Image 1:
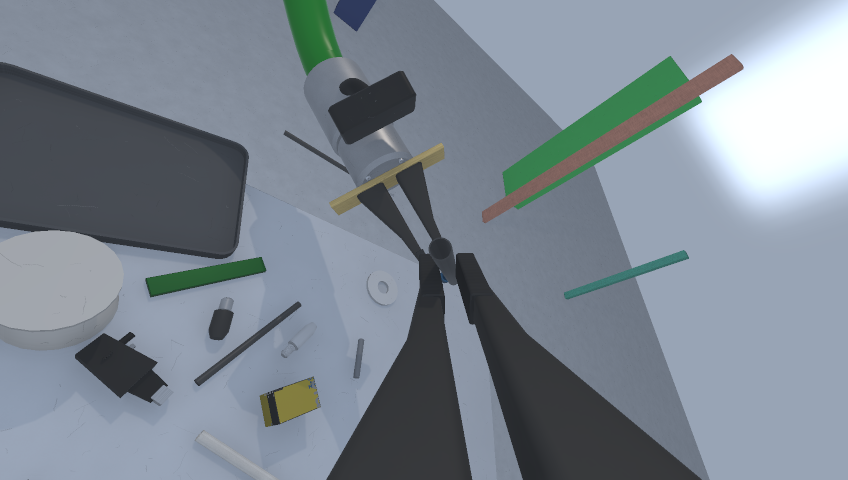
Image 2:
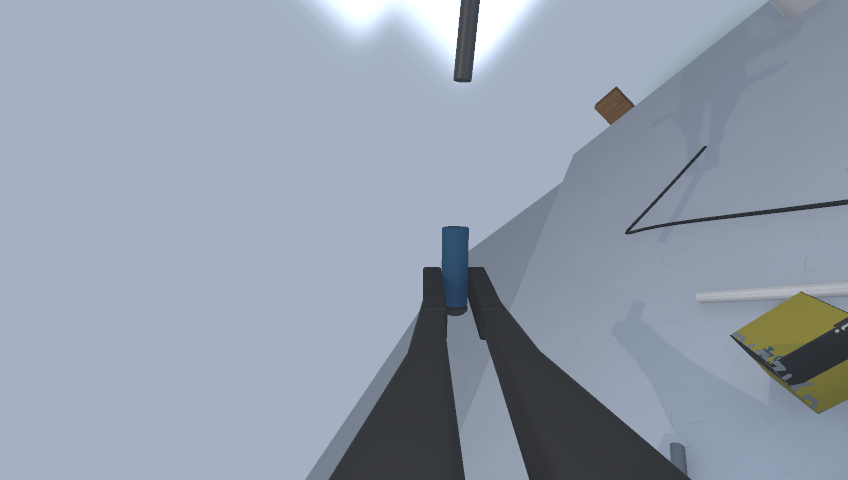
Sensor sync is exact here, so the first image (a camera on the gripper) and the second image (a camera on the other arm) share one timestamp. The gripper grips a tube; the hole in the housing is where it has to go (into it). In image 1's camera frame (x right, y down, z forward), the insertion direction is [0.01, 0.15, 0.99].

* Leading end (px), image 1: [453, 279]
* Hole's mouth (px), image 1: [447, 275]
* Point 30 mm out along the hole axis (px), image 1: [449, 273]
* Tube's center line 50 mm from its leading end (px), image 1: [450, 271]
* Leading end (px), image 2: [462, 80]
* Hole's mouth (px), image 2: [455, 227]
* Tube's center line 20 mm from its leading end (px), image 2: [468, 22]
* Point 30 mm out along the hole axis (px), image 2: [456, 149]
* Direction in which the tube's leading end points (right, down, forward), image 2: [-0.08, 0.97, 0.23]
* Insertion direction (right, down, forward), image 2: [0.00, 0.99, 0.14]
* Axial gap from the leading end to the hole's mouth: 56 mm
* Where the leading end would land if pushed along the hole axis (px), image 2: [460, 226]
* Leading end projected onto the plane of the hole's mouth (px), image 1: [447, 282]
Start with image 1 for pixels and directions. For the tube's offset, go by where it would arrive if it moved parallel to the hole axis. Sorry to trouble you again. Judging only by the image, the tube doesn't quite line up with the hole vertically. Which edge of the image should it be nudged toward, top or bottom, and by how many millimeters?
Top, 5 mm
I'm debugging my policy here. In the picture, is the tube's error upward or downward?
Downward
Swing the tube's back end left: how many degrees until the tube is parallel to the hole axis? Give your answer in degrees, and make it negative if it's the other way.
-6.6
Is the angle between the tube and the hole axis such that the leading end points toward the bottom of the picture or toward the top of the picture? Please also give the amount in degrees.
Down, 2.4°
